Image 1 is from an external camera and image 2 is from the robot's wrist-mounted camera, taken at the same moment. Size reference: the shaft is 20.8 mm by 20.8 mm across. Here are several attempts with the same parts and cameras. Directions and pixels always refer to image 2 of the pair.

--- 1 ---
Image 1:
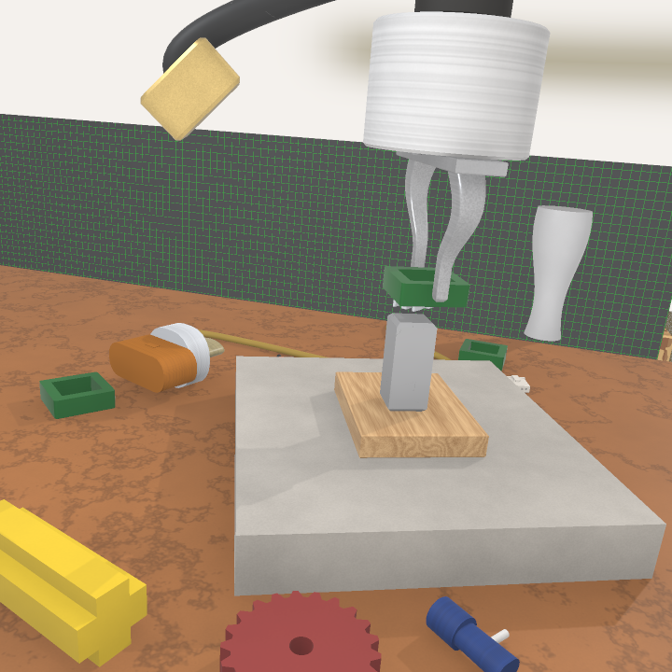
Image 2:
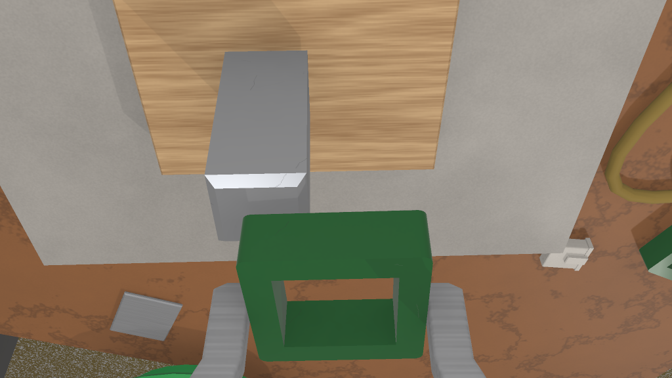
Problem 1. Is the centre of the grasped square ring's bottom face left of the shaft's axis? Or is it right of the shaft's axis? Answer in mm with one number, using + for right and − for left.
+17
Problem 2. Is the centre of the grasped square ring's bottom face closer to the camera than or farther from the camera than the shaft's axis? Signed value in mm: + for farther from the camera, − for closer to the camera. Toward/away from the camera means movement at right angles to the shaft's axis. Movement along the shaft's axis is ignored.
+9
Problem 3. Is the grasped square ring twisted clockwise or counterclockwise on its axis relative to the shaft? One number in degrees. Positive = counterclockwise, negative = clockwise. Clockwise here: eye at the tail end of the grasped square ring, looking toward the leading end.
+2.3
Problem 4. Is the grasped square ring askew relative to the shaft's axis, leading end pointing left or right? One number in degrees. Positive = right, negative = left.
+1.7
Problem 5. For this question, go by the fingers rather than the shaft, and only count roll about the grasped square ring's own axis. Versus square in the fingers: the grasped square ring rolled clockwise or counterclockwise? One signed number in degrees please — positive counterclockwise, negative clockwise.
+2.3
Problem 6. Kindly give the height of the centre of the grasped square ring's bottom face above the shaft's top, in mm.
7

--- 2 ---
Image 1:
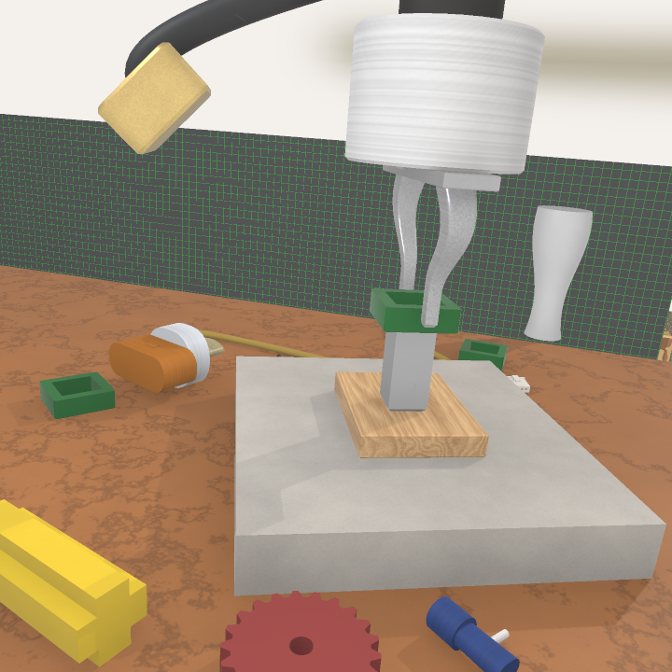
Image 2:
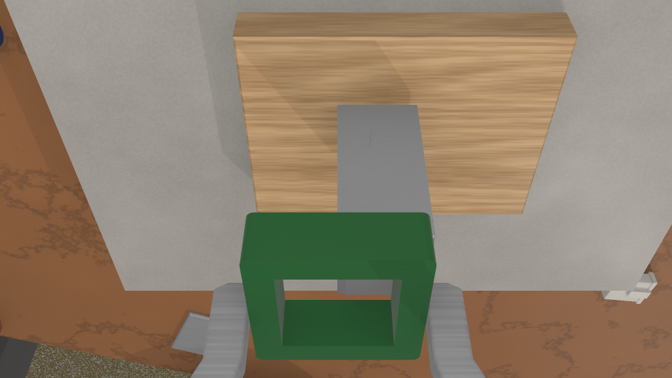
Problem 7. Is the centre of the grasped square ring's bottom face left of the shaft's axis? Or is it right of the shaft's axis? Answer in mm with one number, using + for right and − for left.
-10
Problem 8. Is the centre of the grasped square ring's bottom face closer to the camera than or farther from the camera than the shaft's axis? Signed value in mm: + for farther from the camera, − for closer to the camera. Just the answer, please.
-3
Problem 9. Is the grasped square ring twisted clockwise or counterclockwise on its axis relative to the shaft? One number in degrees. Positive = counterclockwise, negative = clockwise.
0.0
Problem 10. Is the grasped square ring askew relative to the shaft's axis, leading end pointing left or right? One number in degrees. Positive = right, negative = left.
0.0
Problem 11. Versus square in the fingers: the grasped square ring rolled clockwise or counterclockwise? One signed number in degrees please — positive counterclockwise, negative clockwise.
0.0
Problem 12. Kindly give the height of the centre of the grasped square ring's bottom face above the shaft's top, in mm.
1

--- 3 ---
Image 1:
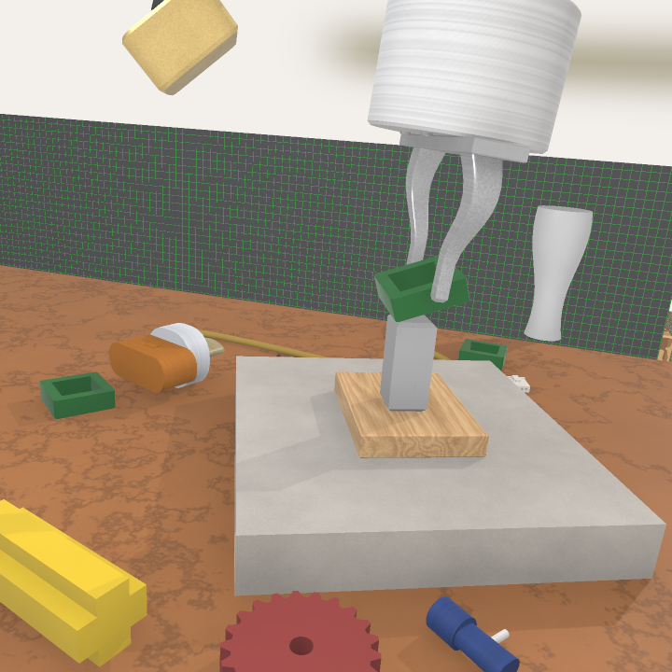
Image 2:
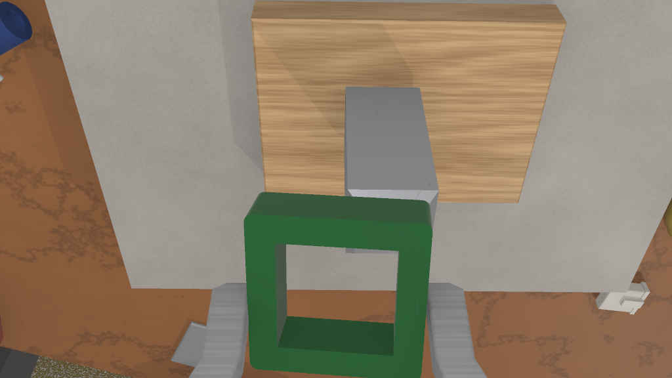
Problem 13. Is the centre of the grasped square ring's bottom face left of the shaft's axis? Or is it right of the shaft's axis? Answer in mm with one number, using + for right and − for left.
-12
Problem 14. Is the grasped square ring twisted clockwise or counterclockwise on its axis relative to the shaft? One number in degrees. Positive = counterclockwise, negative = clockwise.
+0.8
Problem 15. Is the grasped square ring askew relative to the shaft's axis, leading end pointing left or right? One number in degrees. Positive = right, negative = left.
+4.5
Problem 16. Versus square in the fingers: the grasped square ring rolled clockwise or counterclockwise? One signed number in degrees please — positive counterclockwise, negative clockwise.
-0.9
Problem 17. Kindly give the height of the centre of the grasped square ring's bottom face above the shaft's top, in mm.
14
